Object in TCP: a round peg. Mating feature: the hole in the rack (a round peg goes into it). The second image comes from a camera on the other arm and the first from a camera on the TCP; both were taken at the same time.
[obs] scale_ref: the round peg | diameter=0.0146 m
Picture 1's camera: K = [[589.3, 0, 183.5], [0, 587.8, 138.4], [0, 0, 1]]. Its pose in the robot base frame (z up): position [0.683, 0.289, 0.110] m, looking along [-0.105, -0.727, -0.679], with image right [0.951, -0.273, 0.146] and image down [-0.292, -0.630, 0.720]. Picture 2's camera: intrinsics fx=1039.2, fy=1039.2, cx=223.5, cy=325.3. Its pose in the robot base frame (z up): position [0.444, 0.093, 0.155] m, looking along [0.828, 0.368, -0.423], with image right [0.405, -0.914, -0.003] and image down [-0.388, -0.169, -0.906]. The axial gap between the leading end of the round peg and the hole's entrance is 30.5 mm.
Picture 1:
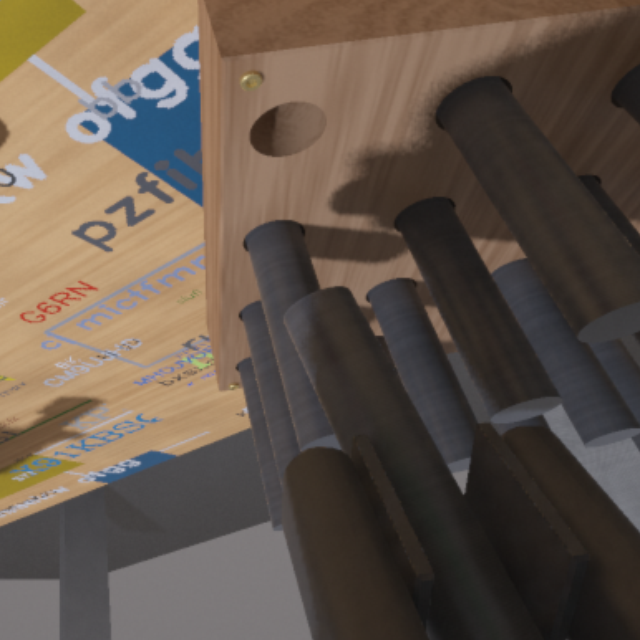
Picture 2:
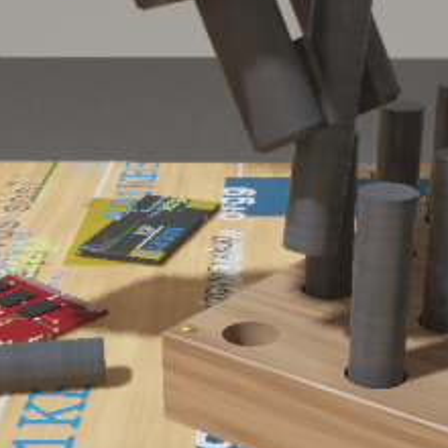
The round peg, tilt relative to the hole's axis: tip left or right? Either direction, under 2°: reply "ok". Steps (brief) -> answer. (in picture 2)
Tip at [309, 248]
50 mm back along its center line: [335, 52]
If it were straight, that would be at [316, 53]
The difference has a component of 20.2 px right
At about 4.12 px/mm, that's 20.2 / 4.12 = 4.9 mm
Its rear end leans asin(4.9 / 50) = 6° that way, so its tip points left
=> left
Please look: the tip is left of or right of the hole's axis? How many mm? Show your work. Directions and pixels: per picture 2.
Tip at [309, 248], hole at [250, 333]
Gap along the axis ≈ 30.5 mm
Pushed straight in, it lands at [305, 352]
Its miss has a component of 55.6 px right
Scale that way ≈ 3.59 px/mm
Offset = 55.6 / 3.59 = 15.5 mm
=> right, 15.5 mm
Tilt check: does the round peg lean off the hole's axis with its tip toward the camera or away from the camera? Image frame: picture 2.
toward
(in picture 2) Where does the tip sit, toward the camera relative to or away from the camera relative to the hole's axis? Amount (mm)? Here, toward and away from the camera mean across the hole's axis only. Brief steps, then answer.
Picture 2: tip at [309, 248], hole at [250, 333]
Picture 1: tip at [317, 306], hole at [287, 130]
Let g be the gap along the axis, d the offset away from picture 2's camera, and s the offset to the right in picture 2
s ≈ 15.5 mm
In picture 2 it looks 22.5 mm out along the axis: 0.9 g + 0.43 d - 0.01 s = 22.5
In picture 1 it looks -6.7 mm across the axis (right is positive): 0.96 d + 0.27 s = -6.7
Solving: g = 30.6 mm, d = -11.3 mm
=> toward, 11.3 mm
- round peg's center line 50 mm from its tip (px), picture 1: [472, 615]
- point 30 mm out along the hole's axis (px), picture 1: [333, 251]
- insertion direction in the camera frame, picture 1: [-0.15, -0.72, 0.68]
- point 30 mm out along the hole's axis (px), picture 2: [251, 234]
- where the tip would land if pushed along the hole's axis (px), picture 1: [278, 187]
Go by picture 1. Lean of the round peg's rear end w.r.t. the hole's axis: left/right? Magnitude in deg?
right, 8°
